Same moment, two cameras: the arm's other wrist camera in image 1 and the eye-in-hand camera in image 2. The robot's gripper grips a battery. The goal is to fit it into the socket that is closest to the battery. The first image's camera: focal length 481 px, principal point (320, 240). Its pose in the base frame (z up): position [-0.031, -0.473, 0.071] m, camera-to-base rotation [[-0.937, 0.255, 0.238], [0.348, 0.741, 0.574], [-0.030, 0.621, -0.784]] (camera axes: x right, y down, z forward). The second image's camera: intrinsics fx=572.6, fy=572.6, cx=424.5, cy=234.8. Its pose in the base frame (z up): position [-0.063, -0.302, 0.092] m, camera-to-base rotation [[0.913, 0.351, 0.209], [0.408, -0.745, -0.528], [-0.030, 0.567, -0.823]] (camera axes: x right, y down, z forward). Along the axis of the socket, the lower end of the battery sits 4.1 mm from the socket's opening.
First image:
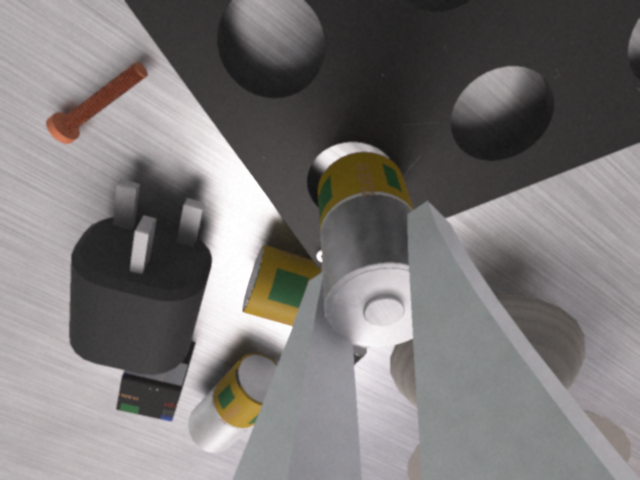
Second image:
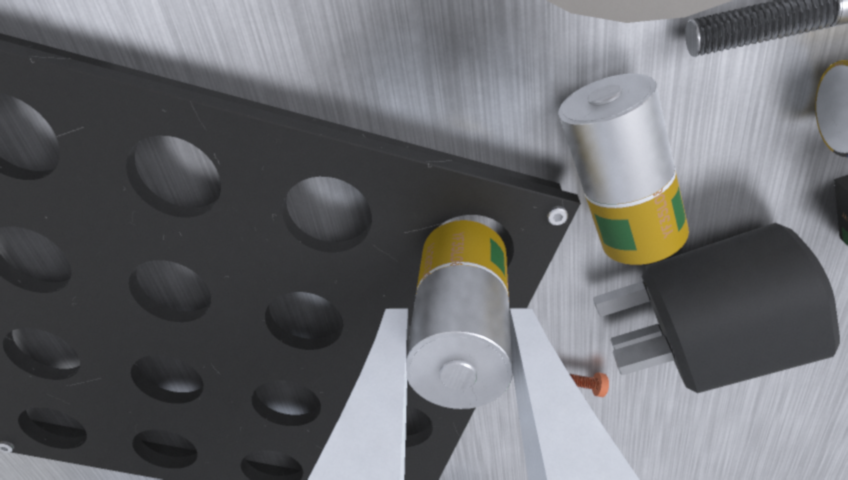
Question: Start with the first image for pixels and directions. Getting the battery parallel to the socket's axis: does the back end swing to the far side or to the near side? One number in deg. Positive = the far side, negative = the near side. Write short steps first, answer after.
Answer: Tip at (360, 189)
50 mm back along its center line: (383, 308)
If it were straight, that would be at (369, 311)
The difference has a component of 1.8 px to the near side
At about 3.14 px/mm, that's 1.8 / 3.14 = 0.6 mm
Its back end leans asin(0.6 / 50) = 1° that way, so its tip points to the far side
Answer: +1
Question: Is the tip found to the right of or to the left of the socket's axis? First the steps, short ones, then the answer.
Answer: Tip at (360, 189), socket at (351, 183)
Gap along the axis ≈ 4.1 mm
Pushed straight in, it lands at (360, 182)
Its miss has a component of 8.8 px right
Scale that way ≈ 3.24 px/mm
Offset = 8.8 / 3.24 = 2.7 mm
Answer: Right
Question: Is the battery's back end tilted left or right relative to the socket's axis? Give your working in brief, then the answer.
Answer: Tip at (360, 189)
50 mm back along its center line: (383, 308)
If it were straight, that would be at (369, 311)
The difference has a component of 14.4 px right
At about 4.56 px/mm, that's 14.4 / 4.56 = 3.2 mm
Its back end leans asin(3.2 / 50) = 4° that way, so its tip points left
Answer: Right
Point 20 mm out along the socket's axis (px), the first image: (353, 221)
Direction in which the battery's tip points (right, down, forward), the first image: [-0.03, -0.61, 0.79]
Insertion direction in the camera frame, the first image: [0.03, -0.62, 0.78]
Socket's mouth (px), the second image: (470, 251)
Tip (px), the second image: (464, 254)
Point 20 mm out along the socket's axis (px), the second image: (472, 292)
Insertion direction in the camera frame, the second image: [0.03, -0.57, 0.82]
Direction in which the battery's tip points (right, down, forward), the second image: [0.09, -0.54, 0.84]
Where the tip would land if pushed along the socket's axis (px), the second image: (463, 247)
